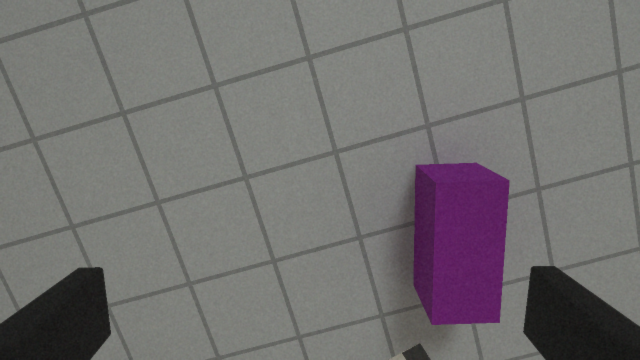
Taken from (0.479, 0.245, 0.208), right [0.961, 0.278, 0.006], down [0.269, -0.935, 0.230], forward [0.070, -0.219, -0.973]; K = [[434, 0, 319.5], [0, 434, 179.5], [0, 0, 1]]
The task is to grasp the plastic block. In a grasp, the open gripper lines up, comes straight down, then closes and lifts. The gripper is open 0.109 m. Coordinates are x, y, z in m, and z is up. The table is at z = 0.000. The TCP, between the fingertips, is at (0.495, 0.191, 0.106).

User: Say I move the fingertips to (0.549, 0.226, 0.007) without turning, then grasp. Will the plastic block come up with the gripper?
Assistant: Yes

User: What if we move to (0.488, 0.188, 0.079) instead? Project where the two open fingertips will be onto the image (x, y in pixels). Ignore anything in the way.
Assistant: (124, 261) and (463, 260)

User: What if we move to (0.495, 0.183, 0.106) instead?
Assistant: (102, 326) and (516, 324)

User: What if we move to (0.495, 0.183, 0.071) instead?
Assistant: (151, 270) and (470, 269)

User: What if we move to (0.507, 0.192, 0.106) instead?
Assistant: (153, 308) and (571, 307)

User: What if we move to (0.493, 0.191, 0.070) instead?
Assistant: (152, 247) and (472, 246)
